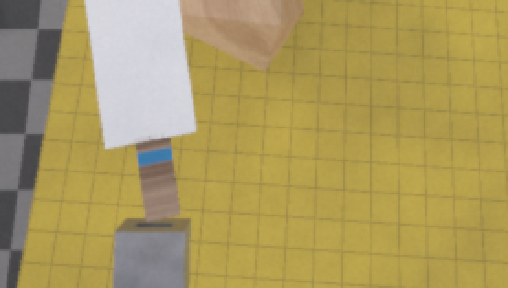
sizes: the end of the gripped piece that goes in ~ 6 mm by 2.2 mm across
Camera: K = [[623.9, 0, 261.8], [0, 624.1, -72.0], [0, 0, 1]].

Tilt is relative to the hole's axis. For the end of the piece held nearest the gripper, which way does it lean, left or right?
left
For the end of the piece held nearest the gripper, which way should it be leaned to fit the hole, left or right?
right
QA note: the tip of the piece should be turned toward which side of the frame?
Left
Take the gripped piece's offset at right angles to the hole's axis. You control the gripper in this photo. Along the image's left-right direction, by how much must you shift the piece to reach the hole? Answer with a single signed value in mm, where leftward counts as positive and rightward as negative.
+2 mm
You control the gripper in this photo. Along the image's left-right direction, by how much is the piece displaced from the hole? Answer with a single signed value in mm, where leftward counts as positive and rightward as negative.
-2 mm
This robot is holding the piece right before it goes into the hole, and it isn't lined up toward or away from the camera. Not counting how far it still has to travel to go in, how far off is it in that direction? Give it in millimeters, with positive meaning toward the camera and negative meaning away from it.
+4 mm
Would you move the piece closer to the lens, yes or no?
No
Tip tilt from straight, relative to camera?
7° away from the camera.
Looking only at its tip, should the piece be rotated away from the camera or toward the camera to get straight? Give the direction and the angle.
Toward the camera, 7°
